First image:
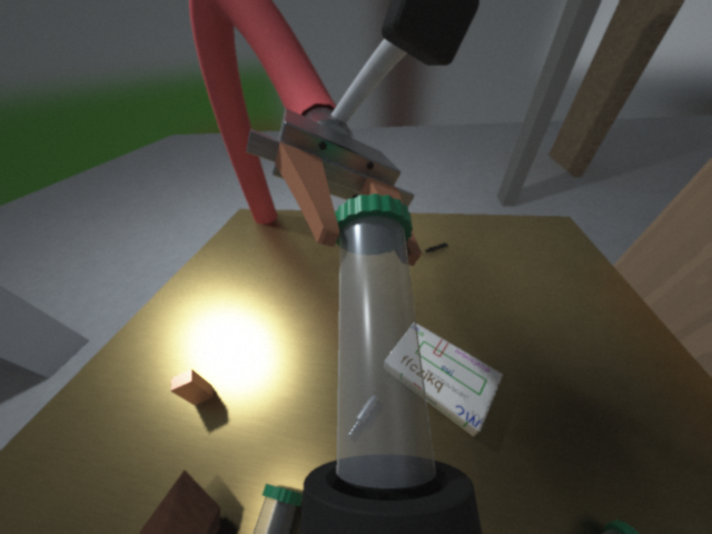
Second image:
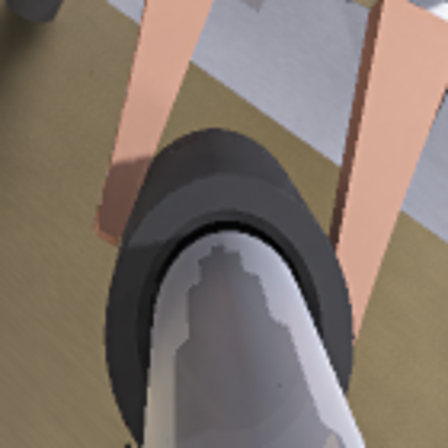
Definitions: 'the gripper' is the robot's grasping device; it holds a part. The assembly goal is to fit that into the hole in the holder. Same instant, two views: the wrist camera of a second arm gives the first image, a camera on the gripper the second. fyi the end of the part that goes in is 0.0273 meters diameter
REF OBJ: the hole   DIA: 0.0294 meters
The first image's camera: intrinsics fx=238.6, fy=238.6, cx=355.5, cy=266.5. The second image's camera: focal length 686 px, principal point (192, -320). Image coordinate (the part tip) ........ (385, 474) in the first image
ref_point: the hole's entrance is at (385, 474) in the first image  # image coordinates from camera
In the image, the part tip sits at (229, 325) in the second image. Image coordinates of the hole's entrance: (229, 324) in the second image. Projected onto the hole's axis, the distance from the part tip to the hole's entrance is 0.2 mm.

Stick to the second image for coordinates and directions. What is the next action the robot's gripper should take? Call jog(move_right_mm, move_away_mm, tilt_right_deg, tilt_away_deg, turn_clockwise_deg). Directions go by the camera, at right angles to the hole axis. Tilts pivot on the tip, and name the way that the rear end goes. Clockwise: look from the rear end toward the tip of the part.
jog(0.0, 0.0, 0, 0, 0)
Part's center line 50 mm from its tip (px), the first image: (375, 302)
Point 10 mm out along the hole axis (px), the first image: (383, 431)
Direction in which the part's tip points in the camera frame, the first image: [0.02, 0.90, -0.45]
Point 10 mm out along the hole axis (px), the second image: (233, 350)
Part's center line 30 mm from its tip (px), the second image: (243, 416)
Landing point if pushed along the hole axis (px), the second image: (229, 324)
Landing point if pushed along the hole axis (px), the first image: (385, 474)
